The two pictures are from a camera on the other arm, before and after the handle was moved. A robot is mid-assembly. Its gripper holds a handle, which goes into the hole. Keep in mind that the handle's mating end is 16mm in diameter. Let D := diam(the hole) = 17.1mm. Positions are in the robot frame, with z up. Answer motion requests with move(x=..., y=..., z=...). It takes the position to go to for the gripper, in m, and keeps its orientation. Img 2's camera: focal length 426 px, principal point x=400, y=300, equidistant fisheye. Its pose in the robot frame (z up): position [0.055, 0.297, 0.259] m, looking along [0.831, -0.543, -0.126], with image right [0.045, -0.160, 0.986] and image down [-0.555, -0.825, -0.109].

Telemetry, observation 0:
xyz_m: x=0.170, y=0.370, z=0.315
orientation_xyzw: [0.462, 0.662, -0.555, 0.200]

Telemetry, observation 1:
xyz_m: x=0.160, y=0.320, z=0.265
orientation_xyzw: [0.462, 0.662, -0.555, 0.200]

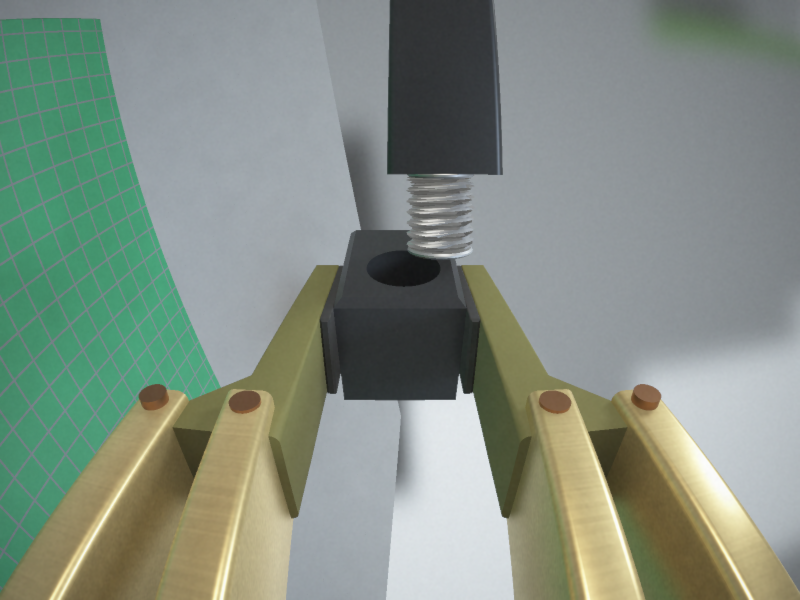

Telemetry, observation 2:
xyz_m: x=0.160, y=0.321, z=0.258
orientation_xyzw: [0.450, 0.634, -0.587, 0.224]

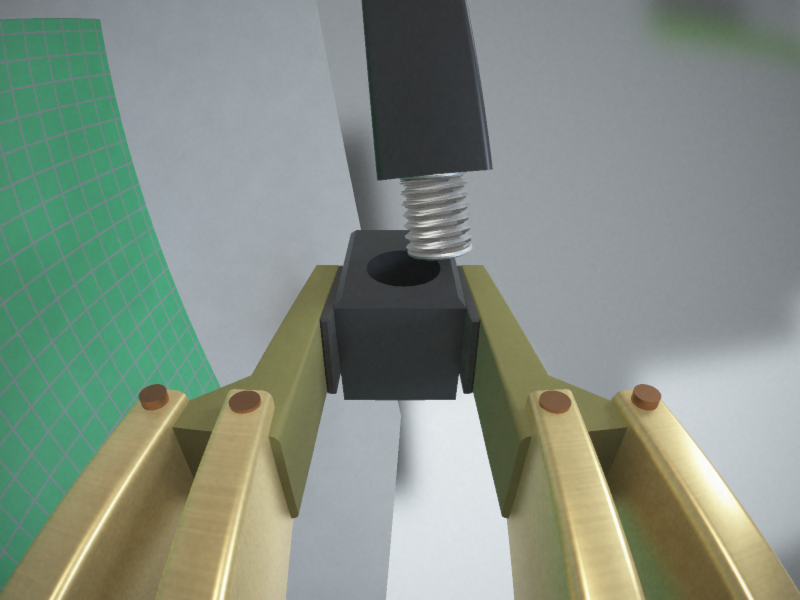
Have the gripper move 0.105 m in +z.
move(x=0.160, y=0.321, z=0.363)
